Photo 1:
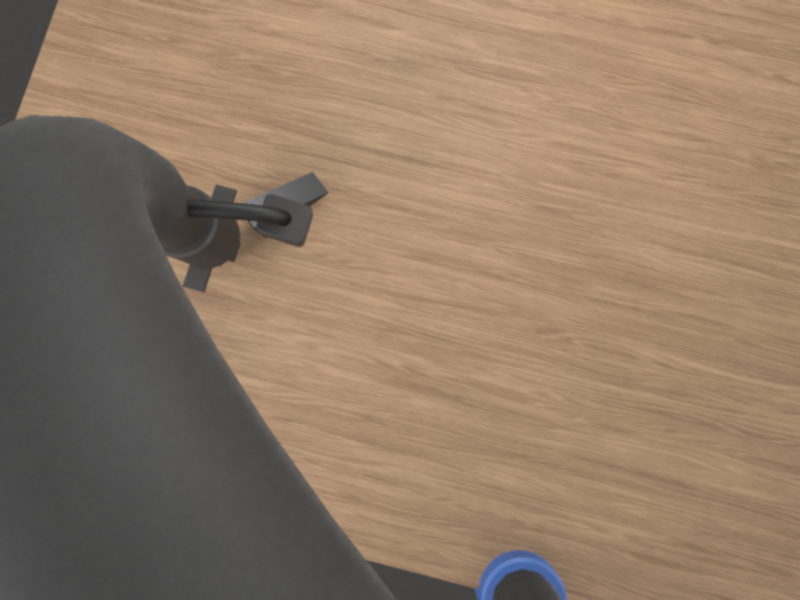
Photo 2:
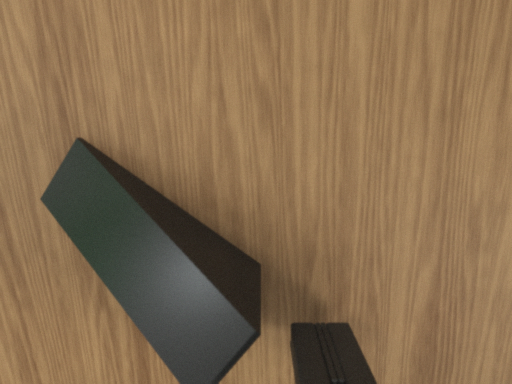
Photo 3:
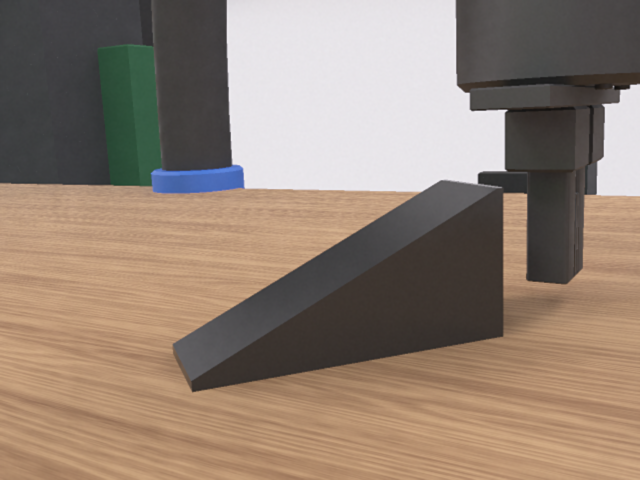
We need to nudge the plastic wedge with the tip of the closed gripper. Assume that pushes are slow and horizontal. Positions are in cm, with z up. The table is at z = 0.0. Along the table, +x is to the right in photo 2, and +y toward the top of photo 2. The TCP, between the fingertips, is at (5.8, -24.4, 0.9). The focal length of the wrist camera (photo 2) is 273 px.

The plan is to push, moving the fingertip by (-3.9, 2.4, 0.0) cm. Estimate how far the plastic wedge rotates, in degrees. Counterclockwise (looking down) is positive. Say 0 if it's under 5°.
0
